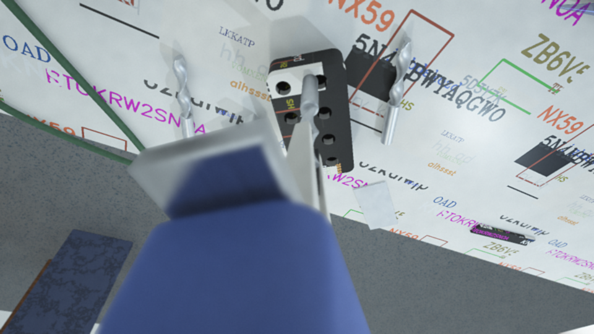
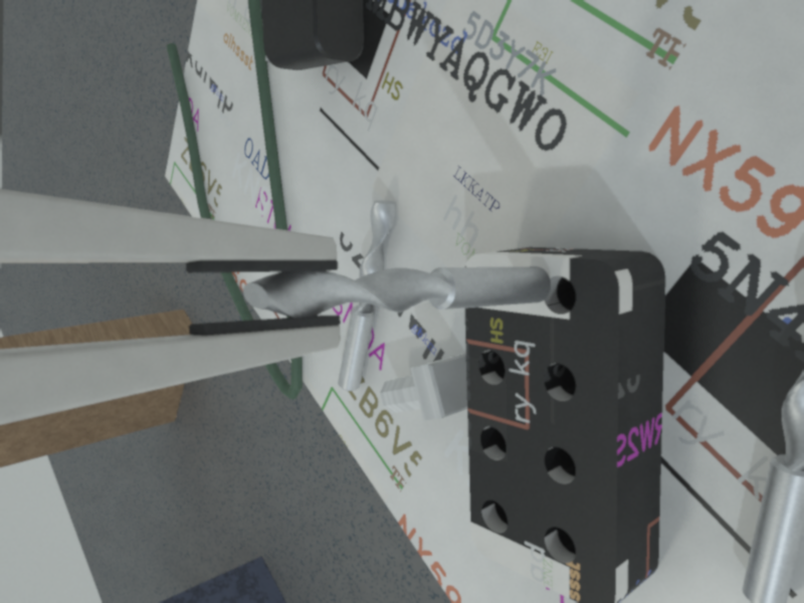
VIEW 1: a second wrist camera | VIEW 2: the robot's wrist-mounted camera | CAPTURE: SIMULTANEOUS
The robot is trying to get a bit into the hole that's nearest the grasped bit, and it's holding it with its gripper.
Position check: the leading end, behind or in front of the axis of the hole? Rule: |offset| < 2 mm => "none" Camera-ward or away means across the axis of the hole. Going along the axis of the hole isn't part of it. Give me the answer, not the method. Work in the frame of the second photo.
Behind
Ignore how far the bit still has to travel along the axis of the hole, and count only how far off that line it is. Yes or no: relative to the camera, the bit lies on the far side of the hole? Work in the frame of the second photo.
Yes
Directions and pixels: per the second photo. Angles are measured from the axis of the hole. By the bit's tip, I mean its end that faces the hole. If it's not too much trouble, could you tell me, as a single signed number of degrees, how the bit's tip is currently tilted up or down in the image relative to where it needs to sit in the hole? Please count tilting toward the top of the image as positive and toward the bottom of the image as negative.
-5.6°
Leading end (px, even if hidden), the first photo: (310, 81)
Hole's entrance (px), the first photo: (319, 82)
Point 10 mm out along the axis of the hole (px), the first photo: (320, 89)
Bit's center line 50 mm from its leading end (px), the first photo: (309, 117)
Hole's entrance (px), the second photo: (559, 295)
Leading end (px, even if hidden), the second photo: (538, 284)
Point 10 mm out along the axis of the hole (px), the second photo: (538, 300)
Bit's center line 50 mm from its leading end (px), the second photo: (411, 289)
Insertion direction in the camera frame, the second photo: [0.74, -0.14, 0.66]
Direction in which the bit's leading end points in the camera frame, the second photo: [0.75, -0.04, 0.66]
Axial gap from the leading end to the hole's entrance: 1.8 mm
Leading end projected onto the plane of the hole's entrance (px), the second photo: (541, 283)
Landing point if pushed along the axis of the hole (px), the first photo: (310, 79)
